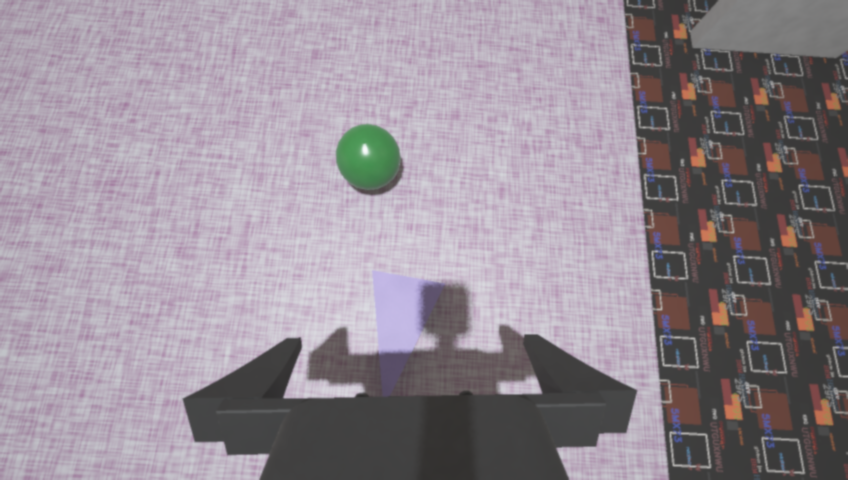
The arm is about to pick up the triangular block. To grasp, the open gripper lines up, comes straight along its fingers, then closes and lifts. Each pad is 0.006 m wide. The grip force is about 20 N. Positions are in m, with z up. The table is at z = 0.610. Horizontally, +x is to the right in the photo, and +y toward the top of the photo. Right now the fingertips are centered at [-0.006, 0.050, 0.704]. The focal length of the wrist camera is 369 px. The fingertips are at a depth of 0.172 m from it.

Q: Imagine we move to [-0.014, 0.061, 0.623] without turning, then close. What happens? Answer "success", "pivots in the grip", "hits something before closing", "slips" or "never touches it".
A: slips

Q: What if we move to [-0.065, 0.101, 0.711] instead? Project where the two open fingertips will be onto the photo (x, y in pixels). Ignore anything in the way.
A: [181, 230] and [399, 229]

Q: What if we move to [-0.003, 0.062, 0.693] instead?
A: [317, 316] and [522, 313]

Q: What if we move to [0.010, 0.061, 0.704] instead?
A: [337, 318] and [554, 315]

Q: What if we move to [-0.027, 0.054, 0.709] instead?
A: [251, 331] and [480, 328]

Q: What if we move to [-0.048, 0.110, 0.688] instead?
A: [240, 226] and [431, 225]

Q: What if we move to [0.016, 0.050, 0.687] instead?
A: [355, 341] and [556, 338]

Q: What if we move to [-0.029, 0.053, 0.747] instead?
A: [198, 333] and [492, 329]

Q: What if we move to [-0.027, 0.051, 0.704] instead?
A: [256, 338] and [478, 335]
